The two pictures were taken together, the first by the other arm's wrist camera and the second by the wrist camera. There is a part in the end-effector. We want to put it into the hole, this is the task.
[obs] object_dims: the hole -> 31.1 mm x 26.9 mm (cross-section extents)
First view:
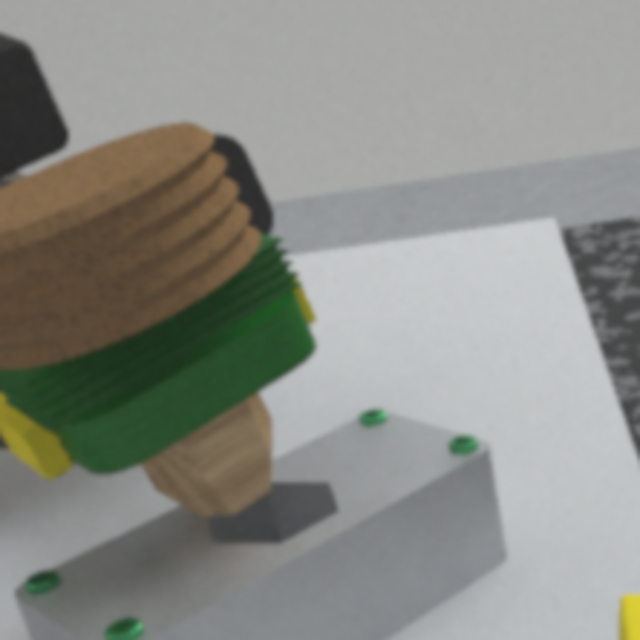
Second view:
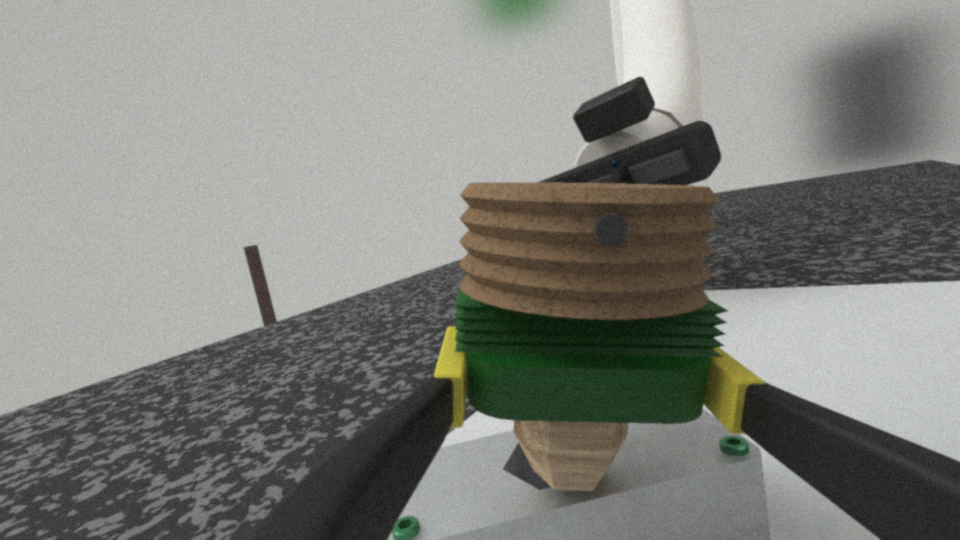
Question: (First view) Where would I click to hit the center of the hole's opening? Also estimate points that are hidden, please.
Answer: (272, 511)
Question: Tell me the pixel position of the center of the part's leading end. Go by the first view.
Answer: (236, 492)
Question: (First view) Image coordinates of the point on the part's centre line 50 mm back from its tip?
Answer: (128, 293)
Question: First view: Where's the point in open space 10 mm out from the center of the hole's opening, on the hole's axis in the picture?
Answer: (261, 470)
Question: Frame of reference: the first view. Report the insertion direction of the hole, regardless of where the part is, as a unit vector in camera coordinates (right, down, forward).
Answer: [0.13, 0.89, 0.43]
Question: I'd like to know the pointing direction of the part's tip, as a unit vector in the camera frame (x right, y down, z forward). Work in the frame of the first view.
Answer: [0.31, 0.82, 0.48]
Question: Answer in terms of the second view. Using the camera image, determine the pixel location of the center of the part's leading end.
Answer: (568, 470)
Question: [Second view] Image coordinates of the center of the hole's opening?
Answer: (554, 456)
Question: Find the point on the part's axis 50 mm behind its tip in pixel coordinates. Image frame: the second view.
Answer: (578, 286)
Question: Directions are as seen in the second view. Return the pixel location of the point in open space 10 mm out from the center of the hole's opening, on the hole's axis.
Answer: (548, 424)
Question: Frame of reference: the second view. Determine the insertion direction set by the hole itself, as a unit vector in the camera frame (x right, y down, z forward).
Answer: [0.19, 0.97, 0.14]
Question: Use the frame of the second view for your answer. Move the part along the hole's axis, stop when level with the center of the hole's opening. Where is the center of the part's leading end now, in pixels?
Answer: (569, 477)
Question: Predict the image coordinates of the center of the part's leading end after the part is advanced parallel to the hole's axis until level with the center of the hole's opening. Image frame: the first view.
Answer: (239, 500)
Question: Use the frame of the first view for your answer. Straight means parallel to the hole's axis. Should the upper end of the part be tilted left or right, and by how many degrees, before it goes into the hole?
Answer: Right, 12 degrees
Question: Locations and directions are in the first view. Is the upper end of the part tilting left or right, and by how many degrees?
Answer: Left, 12 degrees
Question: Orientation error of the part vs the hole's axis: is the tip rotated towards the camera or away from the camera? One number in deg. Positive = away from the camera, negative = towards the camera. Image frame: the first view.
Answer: +1
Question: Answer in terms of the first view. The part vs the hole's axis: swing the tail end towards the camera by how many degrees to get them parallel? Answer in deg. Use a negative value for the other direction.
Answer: -1
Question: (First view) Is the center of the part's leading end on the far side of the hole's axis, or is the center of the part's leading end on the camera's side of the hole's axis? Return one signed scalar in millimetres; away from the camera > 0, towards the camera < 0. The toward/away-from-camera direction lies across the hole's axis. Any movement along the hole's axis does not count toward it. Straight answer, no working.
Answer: +9
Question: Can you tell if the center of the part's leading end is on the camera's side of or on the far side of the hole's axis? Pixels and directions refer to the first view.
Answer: Far side
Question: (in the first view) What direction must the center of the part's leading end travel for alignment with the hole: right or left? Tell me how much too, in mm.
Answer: Right, 6 mm
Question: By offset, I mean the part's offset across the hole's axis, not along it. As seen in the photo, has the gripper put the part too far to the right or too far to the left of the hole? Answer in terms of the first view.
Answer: It has put it too far to the left.
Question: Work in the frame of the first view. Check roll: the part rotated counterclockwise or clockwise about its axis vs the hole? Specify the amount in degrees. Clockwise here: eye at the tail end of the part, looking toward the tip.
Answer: Clockwise, 8°
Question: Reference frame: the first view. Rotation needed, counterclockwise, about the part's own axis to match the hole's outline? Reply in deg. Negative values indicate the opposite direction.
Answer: +8
